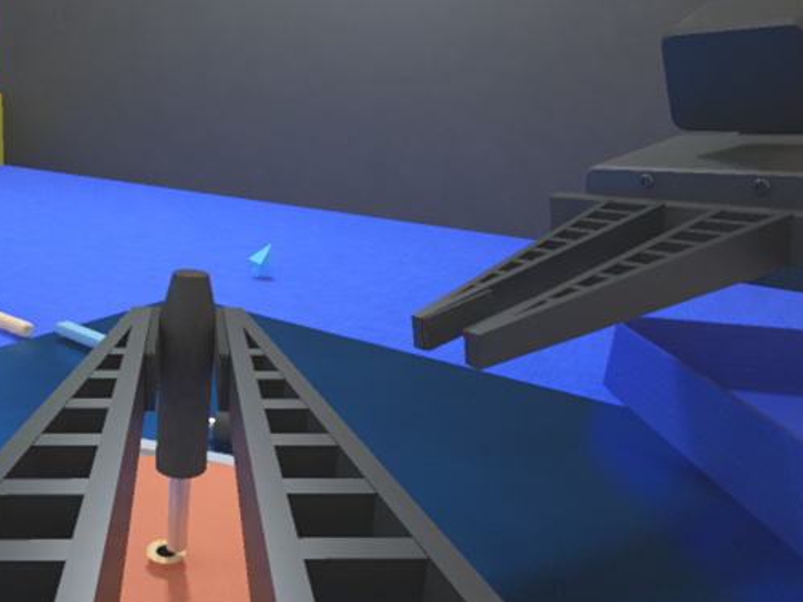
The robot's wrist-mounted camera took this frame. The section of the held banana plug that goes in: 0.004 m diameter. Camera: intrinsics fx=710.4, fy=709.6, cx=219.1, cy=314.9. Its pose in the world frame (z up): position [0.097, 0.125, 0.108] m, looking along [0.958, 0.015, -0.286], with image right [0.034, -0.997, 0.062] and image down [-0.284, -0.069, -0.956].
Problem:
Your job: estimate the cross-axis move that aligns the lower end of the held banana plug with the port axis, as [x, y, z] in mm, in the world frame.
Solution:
[1.0, 2.1, 0.0]
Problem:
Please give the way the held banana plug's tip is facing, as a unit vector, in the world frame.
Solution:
[0.00, 0.00, -1.00]
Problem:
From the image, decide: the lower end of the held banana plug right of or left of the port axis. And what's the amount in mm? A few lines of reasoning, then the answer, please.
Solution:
Tip at (176, 548), port at (166, 551)
Gap along the axis ≈ 1.4 mm
Pushed straight in, it lands at (176, 555)
Its miss has a component of 10.1 px right
Scale that way ≈ 5.12 px/mm
Offset = 10.1 / 5.12 = 2.0 mm
=> 2.0 mm right
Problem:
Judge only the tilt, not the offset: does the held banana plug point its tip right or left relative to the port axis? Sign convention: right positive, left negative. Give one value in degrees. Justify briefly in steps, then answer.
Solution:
Tip at (176, 548)
50 mm back along its center line: (189, 301)
If it were straight, that would be at (189, 301)
The difference has a component of 0.0 px right
At about 5.74 px/mm, that's 0.0 / 5.74 = 0.0 mm
Its tail end leans asin(0.0 / 50) = 0° that way
=> 0
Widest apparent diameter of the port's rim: 22 px
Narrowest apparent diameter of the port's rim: 13 px
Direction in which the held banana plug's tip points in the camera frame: [-0.06, 0.96, 0.29]
